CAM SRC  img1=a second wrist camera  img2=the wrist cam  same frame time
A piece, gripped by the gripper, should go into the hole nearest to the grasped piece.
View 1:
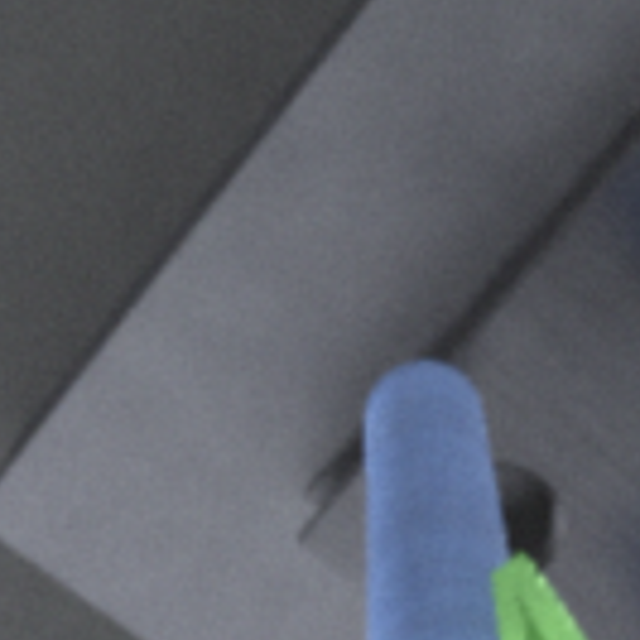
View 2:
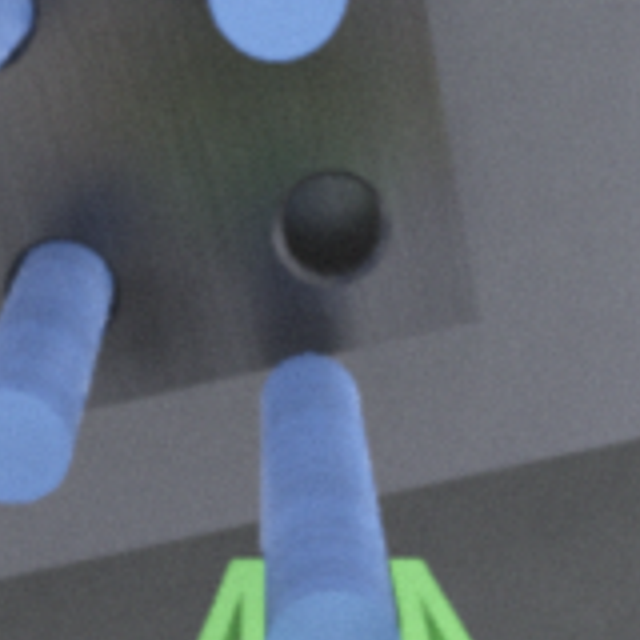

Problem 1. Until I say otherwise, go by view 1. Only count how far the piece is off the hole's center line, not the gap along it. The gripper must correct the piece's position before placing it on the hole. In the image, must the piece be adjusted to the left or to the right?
To the right
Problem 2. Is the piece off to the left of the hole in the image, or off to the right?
It's off to the left.
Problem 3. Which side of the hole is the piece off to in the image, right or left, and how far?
Left, 7.0 mm
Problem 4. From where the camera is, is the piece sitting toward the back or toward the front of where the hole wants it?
front
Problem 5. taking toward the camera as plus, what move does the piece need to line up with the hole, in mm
-16.8 mm
